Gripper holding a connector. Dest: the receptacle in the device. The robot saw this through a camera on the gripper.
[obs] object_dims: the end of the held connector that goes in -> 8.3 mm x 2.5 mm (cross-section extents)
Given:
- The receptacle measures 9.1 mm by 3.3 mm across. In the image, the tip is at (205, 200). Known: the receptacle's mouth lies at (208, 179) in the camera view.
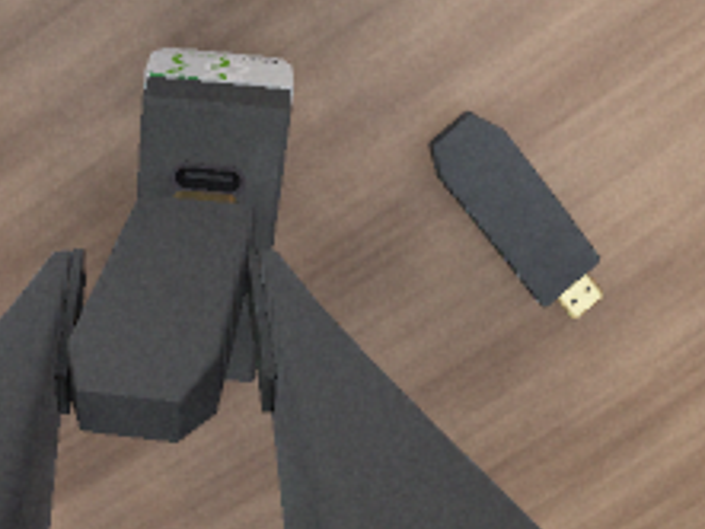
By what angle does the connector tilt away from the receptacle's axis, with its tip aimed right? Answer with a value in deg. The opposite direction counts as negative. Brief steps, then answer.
Tip at (205, 200)
30 mm back along its center line: (160, 327)
If it were straight, that would be at (189, 332)
The difference has a component of 30.0 px left
At about 9.76 px/mm, that's 30.0 / 9.76 = 3.1 mm
Its back end leans asin(3.1 / 30) = 6° that way, so its tip points right
=> 6

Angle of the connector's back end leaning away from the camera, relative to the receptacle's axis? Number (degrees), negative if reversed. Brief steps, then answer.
Tip at (205, 200)
30 mm back along its center line: (160, 327)
If it were straight, that would be at (189, 332)
The difference has a component of 0.1 px closer to the camera
At about 8.0 px/mm, that's 0.1 / 8.0 = 0.0 mm
Its back end leans asin(0.0 / 30) = 0° that way
=> 0

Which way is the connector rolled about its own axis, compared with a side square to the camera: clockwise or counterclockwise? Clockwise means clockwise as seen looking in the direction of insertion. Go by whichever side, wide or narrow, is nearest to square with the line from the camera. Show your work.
Across its tip, its midline runs from (174, 197) to (237, 202)
Square to the camera, that would run from (175, 189) to (235, 210)
So it's rolled about 16° counterclockwise
=> Counterclockwise

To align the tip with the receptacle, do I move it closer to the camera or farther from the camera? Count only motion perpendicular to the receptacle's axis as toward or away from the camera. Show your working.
Tip at (205, 200), receptacle at (208, 179)
Gap along the axis ≈ 8.3 mm
Pushed straight in, it lands at (208, 172)
Its miss has a component of 6.8 px closer to the camera
Scale that way ≈ 6.58 px/mm
Offset = 6.8 / 6.58 = 1.0 mm
=> Farther

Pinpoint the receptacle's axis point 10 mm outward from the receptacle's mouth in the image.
(204, 213)

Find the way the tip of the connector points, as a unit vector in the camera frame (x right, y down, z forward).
[0.19, -0.52, 0.83]

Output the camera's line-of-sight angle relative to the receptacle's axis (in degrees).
26
